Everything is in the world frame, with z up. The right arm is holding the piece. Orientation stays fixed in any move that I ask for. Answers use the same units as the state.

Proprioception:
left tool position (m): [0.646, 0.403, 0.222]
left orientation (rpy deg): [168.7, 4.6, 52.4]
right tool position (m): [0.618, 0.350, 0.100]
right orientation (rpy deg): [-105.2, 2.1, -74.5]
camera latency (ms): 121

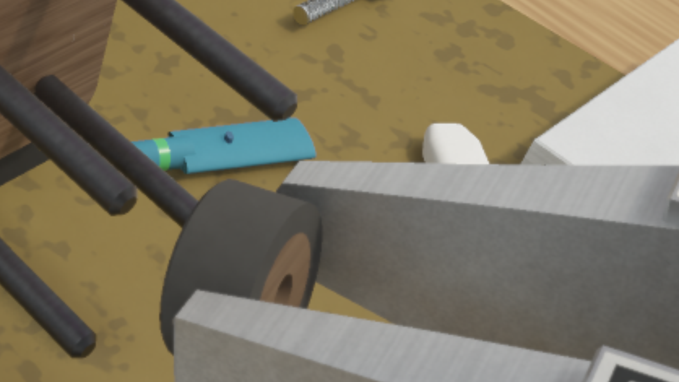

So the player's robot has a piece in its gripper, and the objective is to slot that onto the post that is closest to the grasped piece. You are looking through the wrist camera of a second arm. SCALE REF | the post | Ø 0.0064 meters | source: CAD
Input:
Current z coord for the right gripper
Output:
0.100 m
